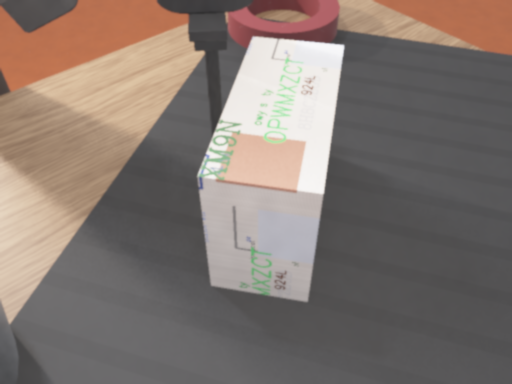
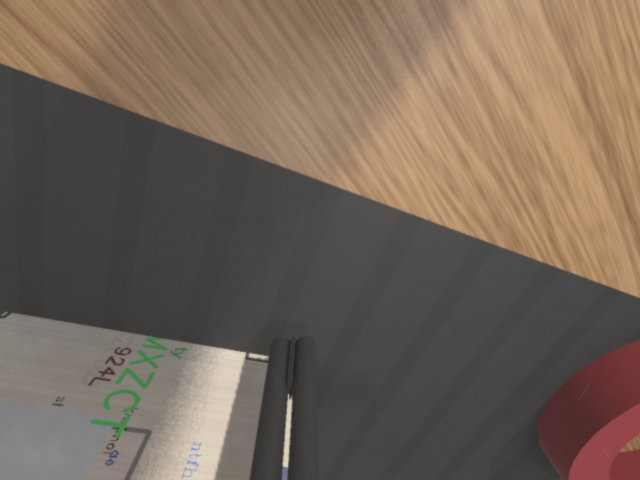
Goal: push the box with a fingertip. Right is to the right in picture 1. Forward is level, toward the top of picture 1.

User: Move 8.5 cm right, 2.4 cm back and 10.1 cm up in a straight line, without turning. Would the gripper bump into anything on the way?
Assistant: Yes
